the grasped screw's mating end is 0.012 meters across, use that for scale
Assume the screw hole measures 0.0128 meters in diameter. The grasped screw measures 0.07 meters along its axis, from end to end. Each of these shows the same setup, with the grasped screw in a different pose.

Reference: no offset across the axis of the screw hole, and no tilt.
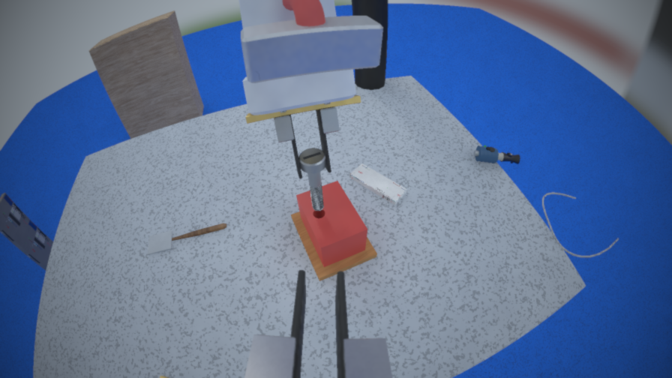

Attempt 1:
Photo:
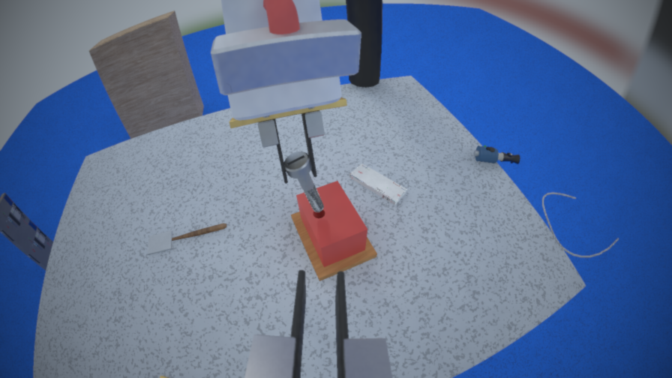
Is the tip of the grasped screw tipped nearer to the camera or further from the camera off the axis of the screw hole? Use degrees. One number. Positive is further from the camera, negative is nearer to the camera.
+1.0
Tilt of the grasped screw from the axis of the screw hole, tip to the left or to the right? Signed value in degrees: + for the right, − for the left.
+11.4
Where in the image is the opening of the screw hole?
(319, 213)
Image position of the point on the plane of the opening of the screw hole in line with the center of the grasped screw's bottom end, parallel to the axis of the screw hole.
(319, 215)

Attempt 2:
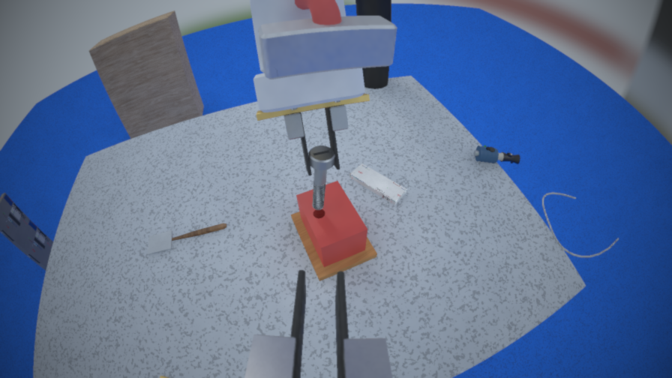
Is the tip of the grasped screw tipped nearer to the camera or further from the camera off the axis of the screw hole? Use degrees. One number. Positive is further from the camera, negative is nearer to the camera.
-1.6
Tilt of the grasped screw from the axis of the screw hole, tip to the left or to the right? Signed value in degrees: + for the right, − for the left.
-7.3
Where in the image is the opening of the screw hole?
(319, 213)
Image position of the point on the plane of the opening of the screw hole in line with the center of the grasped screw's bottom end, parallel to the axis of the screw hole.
(318, 212)
